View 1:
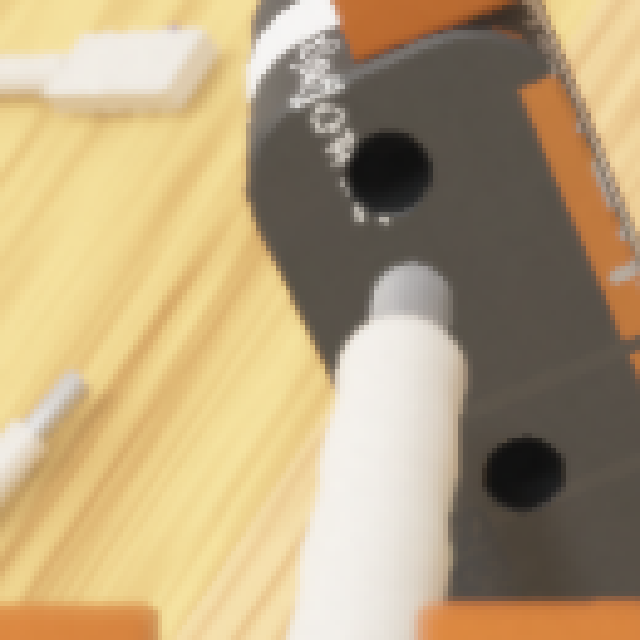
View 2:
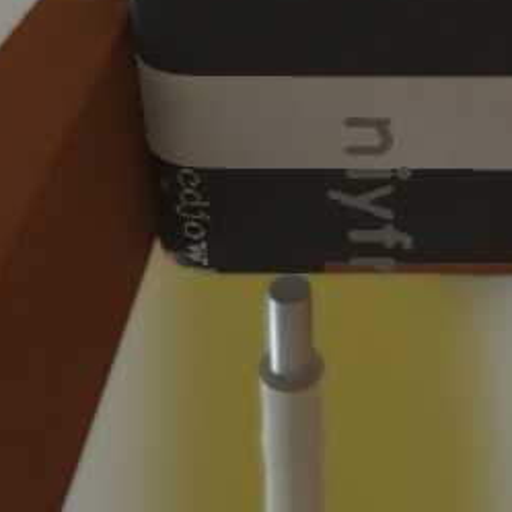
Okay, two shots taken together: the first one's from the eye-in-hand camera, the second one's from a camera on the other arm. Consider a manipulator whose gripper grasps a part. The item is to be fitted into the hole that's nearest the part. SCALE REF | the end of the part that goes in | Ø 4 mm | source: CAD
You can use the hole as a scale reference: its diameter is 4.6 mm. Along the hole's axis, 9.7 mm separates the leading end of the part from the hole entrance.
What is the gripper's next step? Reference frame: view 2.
Swing the part's tail end 5° to the near side, pivoting on its tip. Shift the part 3 mm left. Then guide it straight in.
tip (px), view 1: (412, 299)
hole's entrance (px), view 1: (388, 174)
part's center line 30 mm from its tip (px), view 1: (374, 571)
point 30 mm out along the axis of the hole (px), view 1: (412, 405)
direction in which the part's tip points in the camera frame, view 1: [0.09, -0.48, 0.87]
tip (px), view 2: (289, 288)
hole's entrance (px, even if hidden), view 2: (243, 201)
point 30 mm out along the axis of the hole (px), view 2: (265, 461)
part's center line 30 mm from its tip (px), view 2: (296, 508)
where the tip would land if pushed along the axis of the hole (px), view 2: (283, 198)
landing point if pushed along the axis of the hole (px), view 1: (405, 231)
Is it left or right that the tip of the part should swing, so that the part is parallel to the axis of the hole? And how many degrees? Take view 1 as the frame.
left, 5°
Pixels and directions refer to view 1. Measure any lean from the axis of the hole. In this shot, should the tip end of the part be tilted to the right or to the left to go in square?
It should be tilted to the left.
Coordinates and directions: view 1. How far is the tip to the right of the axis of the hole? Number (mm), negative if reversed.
+1
